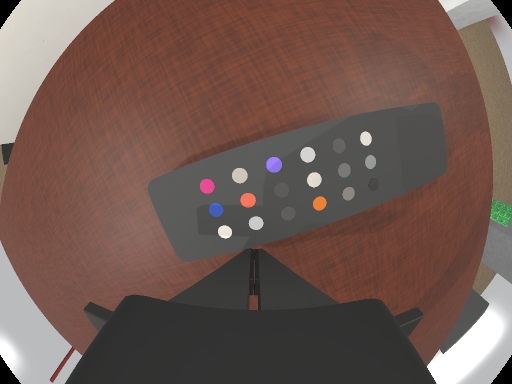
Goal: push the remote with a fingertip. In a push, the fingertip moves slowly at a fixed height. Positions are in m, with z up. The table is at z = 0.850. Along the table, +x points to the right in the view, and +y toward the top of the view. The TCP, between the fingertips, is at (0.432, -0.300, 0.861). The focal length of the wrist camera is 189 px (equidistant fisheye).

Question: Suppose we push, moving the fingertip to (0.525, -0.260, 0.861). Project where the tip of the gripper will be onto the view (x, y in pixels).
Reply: (402, 187)

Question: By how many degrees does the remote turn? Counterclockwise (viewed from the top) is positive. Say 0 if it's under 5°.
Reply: 0
